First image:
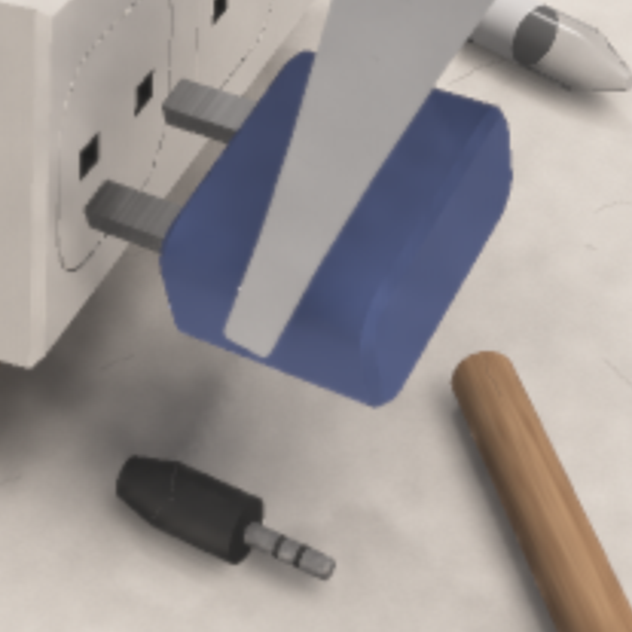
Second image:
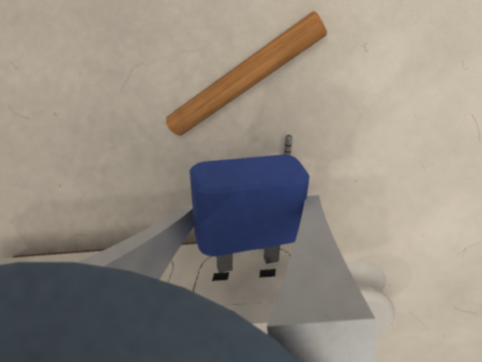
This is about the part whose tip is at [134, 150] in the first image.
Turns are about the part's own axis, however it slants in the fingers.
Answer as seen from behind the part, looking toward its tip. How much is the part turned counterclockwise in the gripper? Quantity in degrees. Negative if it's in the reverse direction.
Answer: +22
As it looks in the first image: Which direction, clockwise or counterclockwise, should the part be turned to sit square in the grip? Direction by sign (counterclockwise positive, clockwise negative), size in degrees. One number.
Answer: -22
